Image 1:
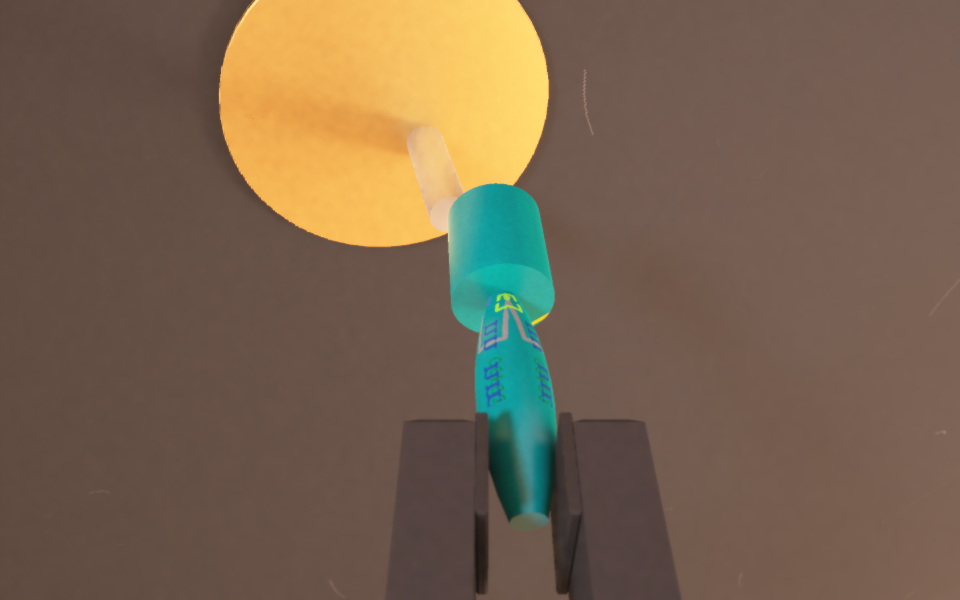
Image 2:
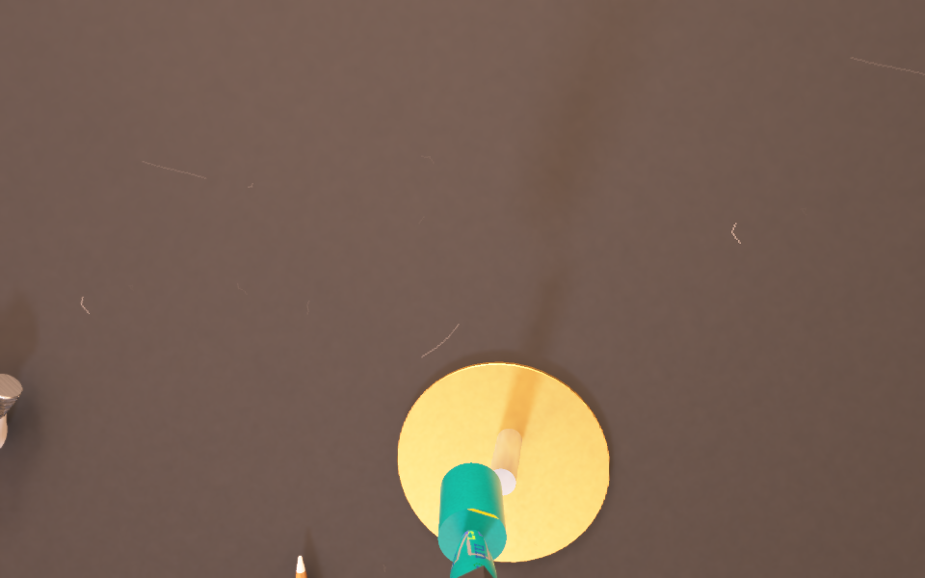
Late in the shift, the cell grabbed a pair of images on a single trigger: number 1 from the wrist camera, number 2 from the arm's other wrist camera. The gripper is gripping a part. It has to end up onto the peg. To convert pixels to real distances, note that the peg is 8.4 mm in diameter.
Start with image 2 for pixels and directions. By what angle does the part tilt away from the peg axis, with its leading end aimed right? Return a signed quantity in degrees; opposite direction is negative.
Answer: -10
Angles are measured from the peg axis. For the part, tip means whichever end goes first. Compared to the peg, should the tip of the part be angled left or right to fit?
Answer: Right.
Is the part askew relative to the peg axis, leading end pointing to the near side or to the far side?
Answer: Near side
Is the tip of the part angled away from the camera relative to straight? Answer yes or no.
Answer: no
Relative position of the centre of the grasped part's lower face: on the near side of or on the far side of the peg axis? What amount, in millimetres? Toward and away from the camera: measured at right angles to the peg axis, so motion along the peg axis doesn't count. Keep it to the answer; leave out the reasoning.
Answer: Near side, 1.2 mm
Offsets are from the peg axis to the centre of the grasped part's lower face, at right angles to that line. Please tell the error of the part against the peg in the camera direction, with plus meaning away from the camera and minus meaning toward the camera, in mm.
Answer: -1.2 mm
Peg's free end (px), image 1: (450, 214)
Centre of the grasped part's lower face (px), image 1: (493, 219)
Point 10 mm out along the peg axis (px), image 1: (460, 244)
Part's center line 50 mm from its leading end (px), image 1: (520, 453)
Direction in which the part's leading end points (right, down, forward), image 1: [-0.07, -0.72, 0.69]
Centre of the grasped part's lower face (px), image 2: (471, 489)
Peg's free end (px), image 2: (501, 482)
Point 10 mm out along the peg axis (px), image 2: (498, 499)
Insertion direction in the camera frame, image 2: [0.14, -0.20, 0.97]
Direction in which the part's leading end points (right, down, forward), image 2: [-0.01, -0.30, 0.95]
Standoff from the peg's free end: 10.5 mm
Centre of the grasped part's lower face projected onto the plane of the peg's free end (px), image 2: (475, 471)
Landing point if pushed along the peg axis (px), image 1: (480, 189)
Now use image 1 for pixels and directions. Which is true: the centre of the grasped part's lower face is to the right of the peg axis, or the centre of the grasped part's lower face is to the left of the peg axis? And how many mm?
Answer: Right, 7.4 mm
